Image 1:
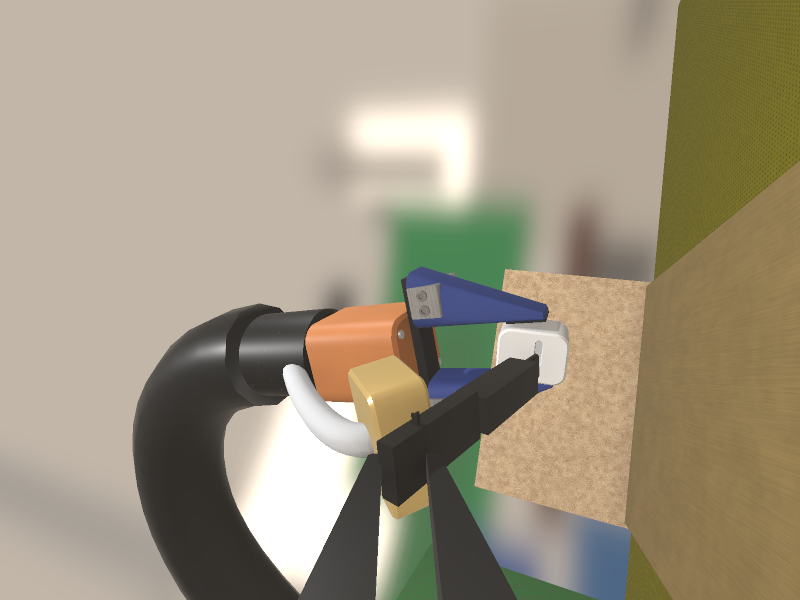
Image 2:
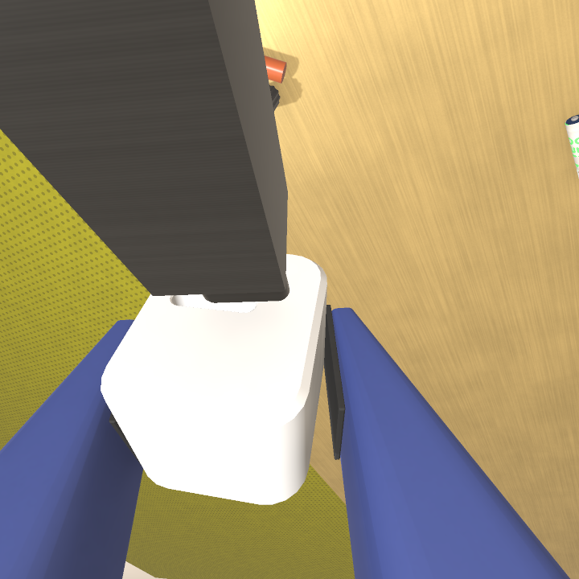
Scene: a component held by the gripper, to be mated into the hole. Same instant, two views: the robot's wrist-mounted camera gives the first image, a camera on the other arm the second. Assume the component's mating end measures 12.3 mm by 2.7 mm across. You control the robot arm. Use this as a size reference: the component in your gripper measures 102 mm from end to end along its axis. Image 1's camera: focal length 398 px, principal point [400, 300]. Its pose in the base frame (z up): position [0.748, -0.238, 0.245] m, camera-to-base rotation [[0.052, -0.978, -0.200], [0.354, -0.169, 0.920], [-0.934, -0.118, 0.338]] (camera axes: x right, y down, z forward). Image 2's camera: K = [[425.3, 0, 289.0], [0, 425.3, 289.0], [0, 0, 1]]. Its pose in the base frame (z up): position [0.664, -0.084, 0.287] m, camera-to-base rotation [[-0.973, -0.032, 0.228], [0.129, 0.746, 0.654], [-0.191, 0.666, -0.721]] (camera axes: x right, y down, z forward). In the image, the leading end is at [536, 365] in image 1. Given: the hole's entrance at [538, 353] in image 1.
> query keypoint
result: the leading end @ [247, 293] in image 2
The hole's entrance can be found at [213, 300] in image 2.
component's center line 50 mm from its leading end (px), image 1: [481, 405]
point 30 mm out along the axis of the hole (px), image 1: [535, 381]
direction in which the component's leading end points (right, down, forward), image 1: [0.67, -0.19, 0.71]
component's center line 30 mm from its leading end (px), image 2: [171, 127]
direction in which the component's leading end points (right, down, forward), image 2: [0.11, 0.45, 0.89]
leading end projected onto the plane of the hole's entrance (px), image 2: [248, 304]
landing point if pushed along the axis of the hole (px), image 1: [536, 363]
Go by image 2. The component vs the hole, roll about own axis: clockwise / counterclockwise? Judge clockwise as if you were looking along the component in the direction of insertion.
counterclockwise
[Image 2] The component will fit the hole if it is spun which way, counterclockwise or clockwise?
clockwise
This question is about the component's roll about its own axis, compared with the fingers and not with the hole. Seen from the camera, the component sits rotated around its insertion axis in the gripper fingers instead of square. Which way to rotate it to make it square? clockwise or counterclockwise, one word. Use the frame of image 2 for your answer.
clockwise
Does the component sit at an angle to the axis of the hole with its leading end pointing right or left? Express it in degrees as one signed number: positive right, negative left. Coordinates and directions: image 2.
9.0
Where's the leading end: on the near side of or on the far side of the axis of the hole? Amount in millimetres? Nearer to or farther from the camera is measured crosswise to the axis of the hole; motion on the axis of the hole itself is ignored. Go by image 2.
near side, 2 mm
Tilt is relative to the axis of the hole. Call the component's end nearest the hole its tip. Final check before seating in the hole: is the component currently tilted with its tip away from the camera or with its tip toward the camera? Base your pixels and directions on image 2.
It is tilted with its tip 19.8° away from the camera.
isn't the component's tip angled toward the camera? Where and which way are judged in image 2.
no
